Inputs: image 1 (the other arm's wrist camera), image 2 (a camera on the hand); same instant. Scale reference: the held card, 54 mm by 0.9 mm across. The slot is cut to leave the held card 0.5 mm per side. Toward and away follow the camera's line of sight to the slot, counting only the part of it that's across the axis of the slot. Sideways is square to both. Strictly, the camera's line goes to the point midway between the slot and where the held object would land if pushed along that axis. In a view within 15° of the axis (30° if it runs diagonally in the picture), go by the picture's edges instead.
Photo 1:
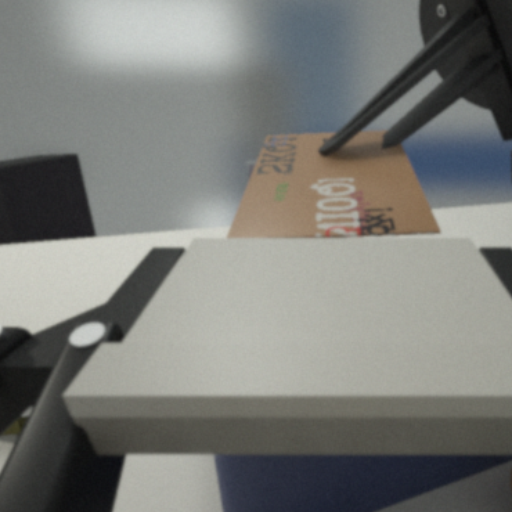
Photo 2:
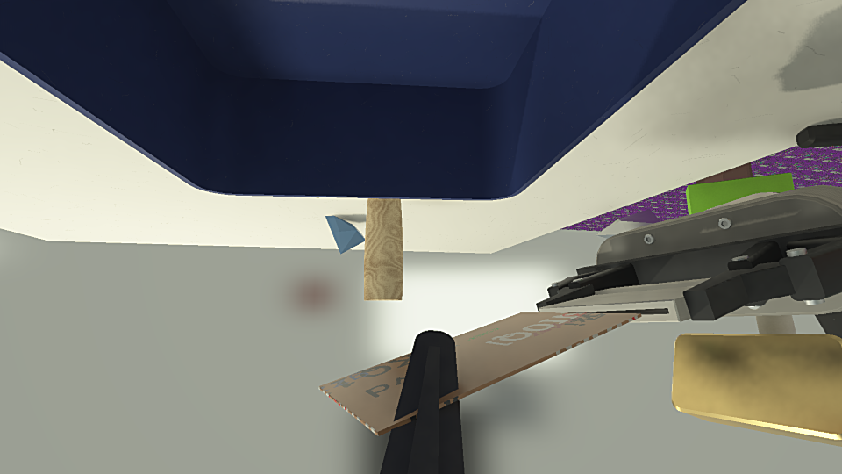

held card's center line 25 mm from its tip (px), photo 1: (332, 194)

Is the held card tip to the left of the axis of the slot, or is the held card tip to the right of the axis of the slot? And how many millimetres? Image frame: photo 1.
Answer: 0 mm

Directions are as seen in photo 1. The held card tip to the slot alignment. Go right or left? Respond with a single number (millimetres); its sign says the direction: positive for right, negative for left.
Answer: 0
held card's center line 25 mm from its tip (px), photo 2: (519, 335)
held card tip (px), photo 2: (571, 313)

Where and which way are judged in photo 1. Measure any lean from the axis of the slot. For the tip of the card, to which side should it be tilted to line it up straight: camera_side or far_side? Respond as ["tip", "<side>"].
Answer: ["tip", "camera_side"]

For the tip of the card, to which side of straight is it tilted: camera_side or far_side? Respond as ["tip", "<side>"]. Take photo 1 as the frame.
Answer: ["tip", "far_side"]
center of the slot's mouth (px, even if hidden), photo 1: (332, 251)

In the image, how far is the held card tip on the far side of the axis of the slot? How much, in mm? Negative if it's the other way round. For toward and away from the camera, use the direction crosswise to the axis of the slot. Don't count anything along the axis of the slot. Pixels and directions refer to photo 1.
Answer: 2

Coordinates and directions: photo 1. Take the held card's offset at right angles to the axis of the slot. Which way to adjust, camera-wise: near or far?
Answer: Near.
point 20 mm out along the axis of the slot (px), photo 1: (332, 217)
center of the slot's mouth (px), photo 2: (596, 313)
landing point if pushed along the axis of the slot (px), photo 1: (333, 260)

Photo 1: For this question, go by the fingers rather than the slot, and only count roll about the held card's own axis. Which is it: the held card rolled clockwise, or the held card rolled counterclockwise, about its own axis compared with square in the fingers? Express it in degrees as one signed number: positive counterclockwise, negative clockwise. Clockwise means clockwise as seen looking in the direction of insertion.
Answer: 30
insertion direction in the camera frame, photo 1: [0.00, 0.48, -0.88]
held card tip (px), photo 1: (332, 237)
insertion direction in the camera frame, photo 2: [0.88, -0.09, 0.46]

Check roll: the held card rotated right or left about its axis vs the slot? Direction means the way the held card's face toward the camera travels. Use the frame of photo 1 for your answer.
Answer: left
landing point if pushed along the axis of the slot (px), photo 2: (595, 307)
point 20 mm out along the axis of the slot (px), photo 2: (557, 324)
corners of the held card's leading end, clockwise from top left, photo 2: (523, 312), (637, 313), (637, 316), (524, 314)

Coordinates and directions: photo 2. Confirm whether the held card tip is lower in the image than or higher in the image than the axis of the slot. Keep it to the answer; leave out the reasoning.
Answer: higher
